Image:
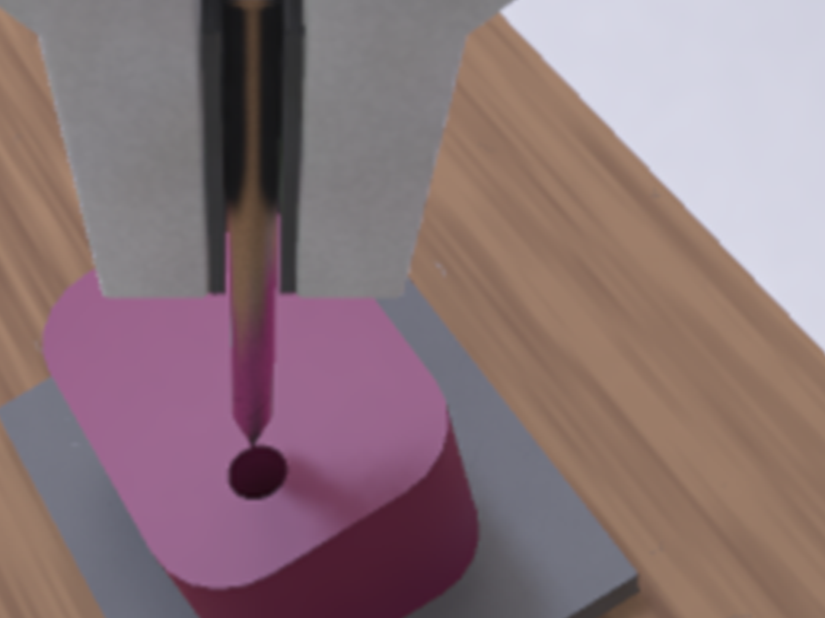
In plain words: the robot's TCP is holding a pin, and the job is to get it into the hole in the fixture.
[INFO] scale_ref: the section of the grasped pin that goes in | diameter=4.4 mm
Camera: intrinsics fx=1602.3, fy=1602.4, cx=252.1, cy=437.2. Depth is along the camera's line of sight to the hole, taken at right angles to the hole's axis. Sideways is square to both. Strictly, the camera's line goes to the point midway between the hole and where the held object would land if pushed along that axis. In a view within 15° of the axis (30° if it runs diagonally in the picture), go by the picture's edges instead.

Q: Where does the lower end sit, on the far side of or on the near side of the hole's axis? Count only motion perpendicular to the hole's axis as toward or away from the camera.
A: far side
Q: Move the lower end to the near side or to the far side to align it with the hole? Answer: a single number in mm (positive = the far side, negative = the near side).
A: -2.5
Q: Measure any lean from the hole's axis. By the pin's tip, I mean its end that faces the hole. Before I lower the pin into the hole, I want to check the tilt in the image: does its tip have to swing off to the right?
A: Yes
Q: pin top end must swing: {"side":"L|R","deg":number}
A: {"side":"L","deg":13.5}
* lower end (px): [252, 443]
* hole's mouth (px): [257, 472]
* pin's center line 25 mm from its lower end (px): [252, 307]
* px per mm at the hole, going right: 9.4
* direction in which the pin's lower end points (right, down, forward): [0.00, 0.51, 0.86]
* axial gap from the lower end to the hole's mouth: 1.7 mm
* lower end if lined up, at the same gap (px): [253, 465]
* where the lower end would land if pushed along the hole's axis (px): [256, 450]
